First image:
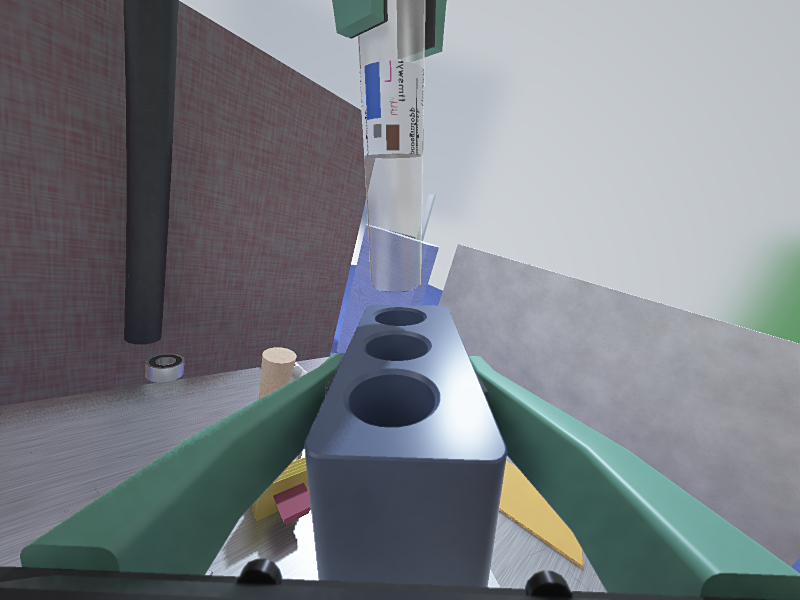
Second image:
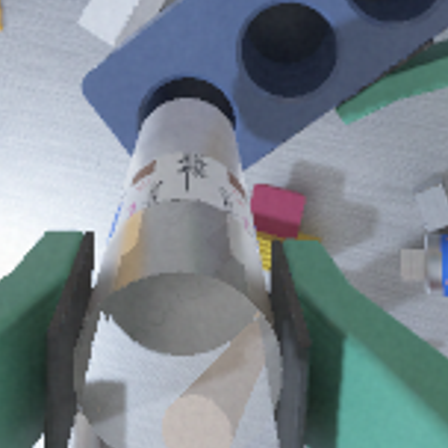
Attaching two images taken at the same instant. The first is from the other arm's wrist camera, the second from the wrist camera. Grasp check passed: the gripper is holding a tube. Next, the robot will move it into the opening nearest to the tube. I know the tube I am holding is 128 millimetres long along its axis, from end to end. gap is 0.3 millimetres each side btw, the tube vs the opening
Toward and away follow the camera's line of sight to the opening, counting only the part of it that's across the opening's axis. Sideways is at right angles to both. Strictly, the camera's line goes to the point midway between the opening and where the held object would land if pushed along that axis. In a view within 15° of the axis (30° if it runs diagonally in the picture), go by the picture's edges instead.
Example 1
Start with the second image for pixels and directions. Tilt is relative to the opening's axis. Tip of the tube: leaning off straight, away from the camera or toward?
Away
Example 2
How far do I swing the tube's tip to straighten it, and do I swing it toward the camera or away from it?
4°, toward the camera
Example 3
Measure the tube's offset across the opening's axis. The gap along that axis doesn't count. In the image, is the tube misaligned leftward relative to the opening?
No
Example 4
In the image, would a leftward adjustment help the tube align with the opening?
Yes
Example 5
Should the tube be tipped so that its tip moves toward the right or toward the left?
Its tip should move toward the right.
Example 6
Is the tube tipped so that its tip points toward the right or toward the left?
Its tip points toward the left.
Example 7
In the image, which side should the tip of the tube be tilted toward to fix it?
Right
